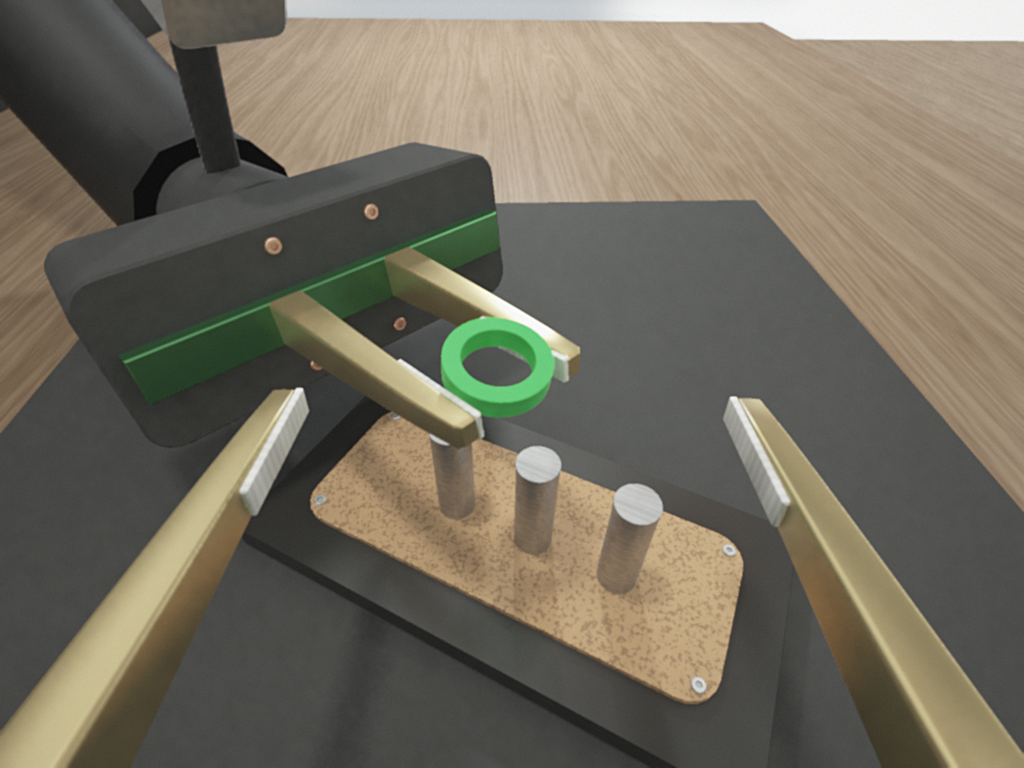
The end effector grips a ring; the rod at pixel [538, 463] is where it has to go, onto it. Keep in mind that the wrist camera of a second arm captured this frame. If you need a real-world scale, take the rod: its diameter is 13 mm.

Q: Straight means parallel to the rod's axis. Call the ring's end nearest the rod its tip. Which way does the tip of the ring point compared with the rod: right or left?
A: Left

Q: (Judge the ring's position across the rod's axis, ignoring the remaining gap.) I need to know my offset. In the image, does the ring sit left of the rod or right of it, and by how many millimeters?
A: Left of it, 11.9 mm

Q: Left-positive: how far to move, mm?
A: -11.9 mm

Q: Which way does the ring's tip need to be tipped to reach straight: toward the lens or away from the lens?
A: Toward the lens, by 7°.
